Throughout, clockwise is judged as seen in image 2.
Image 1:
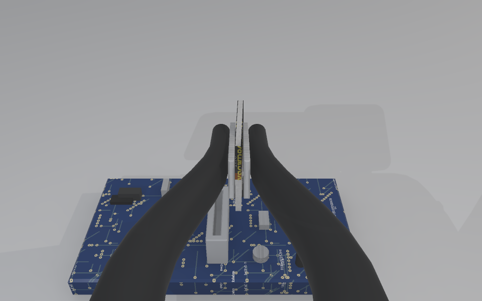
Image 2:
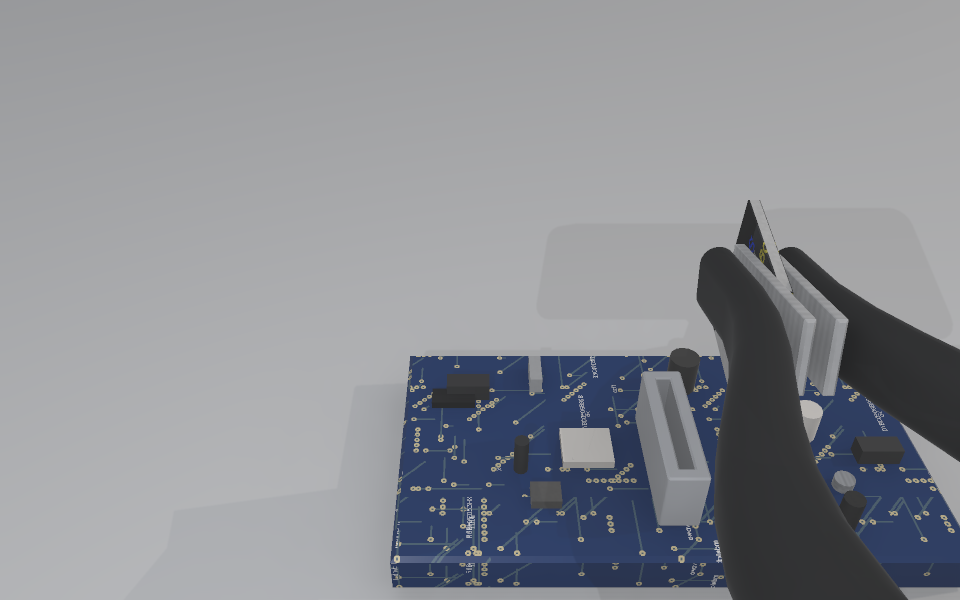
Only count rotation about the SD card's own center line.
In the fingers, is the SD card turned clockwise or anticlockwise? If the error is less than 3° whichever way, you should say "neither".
neither
